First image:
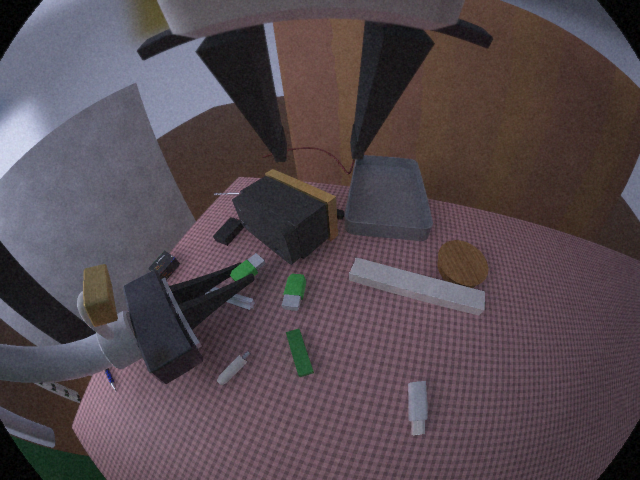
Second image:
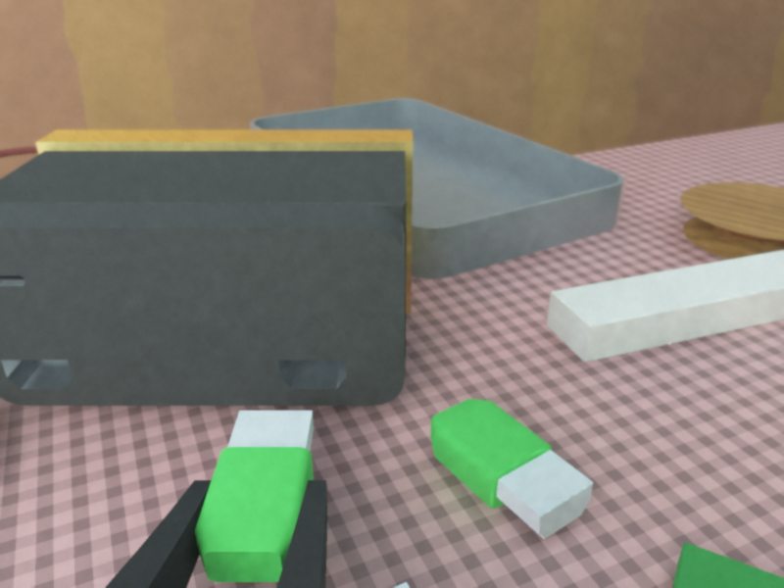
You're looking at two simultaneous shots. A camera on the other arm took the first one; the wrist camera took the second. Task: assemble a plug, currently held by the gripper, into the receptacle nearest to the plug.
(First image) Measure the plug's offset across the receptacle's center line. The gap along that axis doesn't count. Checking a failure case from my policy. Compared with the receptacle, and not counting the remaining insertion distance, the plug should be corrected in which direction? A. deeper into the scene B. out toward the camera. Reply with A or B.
B
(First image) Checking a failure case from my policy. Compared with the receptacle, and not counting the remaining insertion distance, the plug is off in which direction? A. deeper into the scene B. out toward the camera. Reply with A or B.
A
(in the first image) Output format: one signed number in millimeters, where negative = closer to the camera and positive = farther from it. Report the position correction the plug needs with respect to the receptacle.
-4
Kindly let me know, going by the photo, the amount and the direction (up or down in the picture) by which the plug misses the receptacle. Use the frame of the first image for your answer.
Up, 6 mm
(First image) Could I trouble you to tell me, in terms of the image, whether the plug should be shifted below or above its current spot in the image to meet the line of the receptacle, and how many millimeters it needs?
Below, 6 mm
